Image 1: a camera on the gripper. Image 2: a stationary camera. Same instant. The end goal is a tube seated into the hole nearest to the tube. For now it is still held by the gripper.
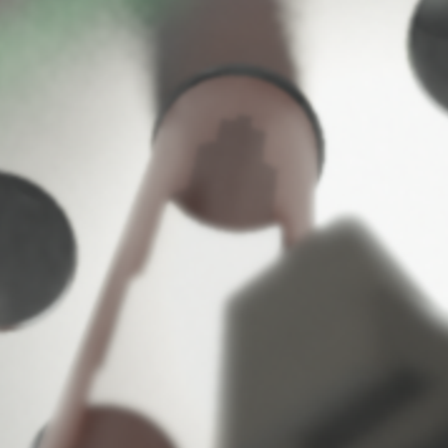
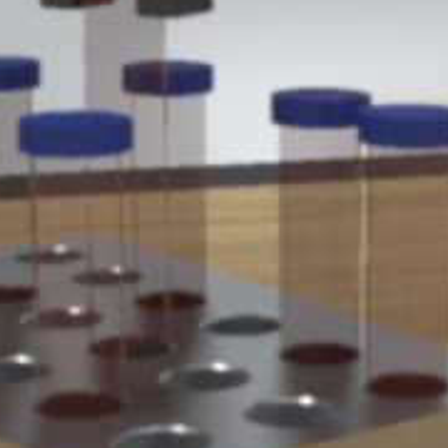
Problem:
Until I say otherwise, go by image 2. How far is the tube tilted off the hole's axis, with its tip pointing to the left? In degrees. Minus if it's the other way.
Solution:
0
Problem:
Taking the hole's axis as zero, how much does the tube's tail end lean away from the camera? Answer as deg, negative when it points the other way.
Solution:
0
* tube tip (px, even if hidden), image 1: (236, 151)
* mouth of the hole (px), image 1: (238, 150)
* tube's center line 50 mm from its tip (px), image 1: (196, 378)
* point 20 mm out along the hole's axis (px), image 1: (226, 219)
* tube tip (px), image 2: (129, 345)
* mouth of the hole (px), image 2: (130, 346)
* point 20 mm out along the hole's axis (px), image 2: (128, 240)
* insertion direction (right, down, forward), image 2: [-0.01, 0.98, 0.20]
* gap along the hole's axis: 0.2 mm
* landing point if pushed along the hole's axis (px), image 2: (129, 346)
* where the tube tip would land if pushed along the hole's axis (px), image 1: (236, 151)
